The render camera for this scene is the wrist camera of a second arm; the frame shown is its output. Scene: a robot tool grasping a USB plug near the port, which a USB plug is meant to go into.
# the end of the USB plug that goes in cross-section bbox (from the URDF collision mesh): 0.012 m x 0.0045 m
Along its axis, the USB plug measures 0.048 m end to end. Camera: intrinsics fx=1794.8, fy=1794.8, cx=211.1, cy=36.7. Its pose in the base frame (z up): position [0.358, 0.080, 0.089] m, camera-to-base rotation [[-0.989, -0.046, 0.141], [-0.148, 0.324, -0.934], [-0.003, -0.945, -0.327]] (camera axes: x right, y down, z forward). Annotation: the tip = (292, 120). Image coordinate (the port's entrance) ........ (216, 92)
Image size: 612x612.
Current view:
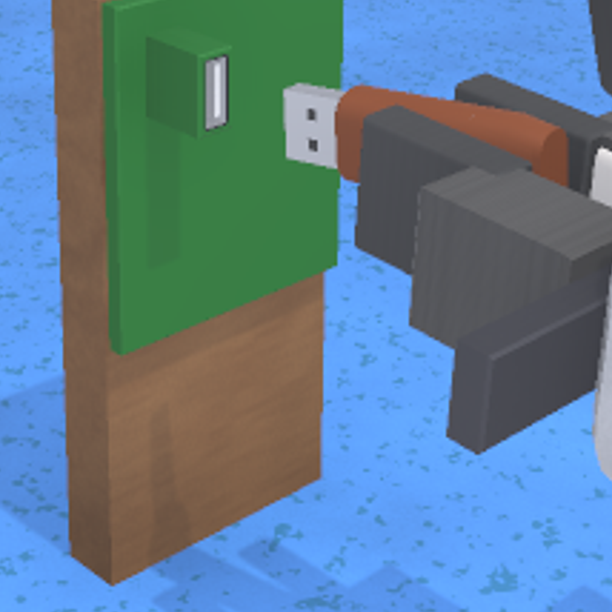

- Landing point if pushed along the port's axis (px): (224, 93)
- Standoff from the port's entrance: 16.8 mm
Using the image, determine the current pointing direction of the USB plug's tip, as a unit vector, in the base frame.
[0.86, -0.50, -0.07]
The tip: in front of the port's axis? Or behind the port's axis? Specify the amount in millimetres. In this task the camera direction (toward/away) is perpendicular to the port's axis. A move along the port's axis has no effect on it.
Behind, 2.0 mm
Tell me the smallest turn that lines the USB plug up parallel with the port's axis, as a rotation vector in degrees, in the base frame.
[-3, -3, -10]
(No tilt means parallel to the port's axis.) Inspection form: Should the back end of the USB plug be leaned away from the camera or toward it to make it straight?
The back end should be leaned 7° toward the camera.
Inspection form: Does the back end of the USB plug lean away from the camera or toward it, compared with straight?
The back end leans 7° away from the camera.
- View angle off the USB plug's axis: 55°
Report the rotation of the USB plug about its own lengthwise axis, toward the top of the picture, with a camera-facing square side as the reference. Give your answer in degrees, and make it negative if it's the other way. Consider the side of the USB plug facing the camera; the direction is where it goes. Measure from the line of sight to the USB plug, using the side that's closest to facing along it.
-23
